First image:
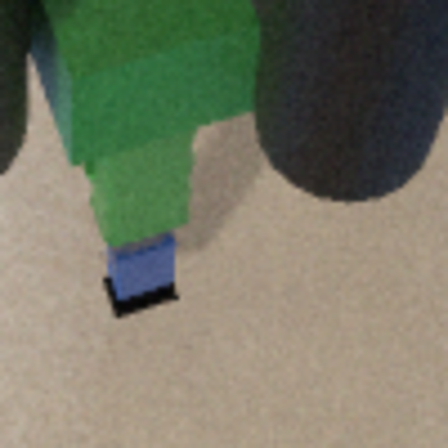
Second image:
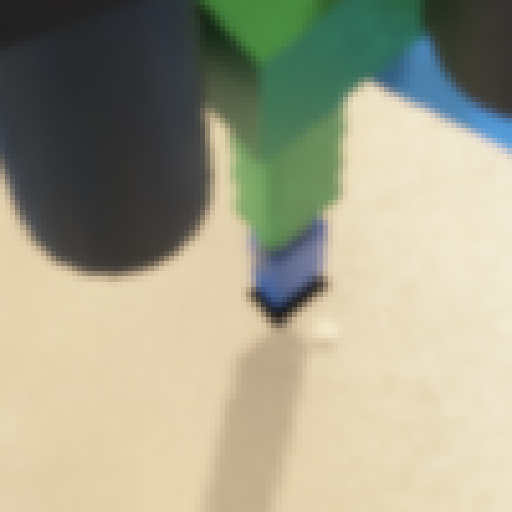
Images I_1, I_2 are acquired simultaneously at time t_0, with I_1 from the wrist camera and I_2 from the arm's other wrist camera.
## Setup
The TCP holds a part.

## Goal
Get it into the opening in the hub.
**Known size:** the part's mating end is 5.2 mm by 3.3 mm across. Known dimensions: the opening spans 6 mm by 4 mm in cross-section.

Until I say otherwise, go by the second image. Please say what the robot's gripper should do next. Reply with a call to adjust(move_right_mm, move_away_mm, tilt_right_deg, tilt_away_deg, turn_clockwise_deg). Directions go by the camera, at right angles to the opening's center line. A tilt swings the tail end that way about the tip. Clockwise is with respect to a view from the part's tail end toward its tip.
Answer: adjust(0.0, 0.0, 0, 0, 0)
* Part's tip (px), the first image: (140, 275)
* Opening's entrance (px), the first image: (140, 288)
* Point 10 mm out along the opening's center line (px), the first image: (140, 253)
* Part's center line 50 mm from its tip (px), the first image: (140, 35)
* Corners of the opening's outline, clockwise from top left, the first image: (102, 278), (164, 258), (178, 298), (116, 317)
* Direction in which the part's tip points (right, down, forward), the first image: [0.00, 0.17, 0.99]
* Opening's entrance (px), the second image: (288, 289)
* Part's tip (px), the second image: (288, 274)
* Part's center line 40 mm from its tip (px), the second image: (287, 70)
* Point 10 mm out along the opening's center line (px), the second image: (287, 249)
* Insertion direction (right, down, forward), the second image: [0.00, 0.17, 0.99]
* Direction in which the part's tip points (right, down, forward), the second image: [0.00, 0.17, 0.99]
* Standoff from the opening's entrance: 4 mm
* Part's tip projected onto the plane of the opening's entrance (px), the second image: (288, 289)
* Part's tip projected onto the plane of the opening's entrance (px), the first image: (140, 288)

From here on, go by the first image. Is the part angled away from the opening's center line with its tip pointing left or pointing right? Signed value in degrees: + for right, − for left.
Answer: 0
